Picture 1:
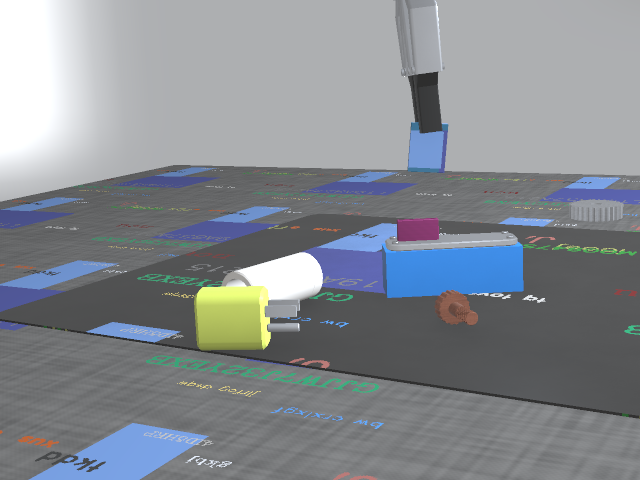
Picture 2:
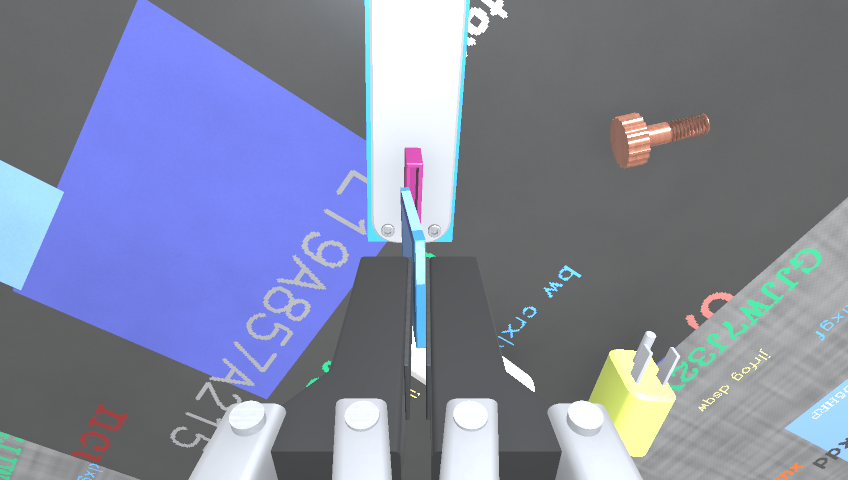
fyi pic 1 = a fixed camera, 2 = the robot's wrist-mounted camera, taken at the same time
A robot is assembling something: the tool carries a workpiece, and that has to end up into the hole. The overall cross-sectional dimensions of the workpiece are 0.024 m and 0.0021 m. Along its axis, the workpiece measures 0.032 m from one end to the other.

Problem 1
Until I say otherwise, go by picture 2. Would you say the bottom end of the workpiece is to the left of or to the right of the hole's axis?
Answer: left
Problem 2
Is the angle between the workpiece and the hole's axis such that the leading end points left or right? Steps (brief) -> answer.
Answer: Leading end at (405, 233)
30 mm back along its center line: (419, 292)
If it were straight, that would be at (410, 304)
The difference has a component of 10.5 px right
At about 5.05 px/mm, that's 10.5 / 5.05 = 2.1 mm
Its back end leans asin(2.1 / 30) = 4° that way, so its leading end points left
=> left
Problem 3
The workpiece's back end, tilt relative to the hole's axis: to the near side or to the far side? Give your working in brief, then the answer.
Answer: If it were straight, the workpiece would be seen about 28° from end-on
It's seen about 23° from end-on
Its back end leans 28 - 23 = 5° to the near side, so its leading end points to the far side
=> near side
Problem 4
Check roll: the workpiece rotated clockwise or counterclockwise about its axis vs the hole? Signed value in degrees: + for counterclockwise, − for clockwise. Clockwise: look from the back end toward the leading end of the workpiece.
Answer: 2
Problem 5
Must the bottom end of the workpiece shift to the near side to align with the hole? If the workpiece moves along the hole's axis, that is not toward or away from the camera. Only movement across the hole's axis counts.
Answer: no
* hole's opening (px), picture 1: (417, 219)
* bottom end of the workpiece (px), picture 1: (425, 172)
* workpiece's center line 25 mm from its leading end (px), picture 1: (428, 133)
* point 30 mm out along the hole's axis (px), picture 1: (416, 173)
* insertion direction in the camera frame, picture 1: [0.04, 0.98, 0.19]
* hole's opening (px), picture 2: (413, 205)
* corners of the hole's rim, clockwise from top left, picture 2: (410, 167), (418, 167), (416, 240), (408, 240)
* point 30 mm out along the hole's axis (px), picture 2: (418, 255)
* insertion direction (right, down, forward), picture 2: [-0.06, -0.48, 0.87]
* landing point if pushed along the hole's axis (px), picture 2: (402, 185)
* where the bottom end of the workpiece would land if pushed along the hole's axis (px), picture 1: (426, 217)
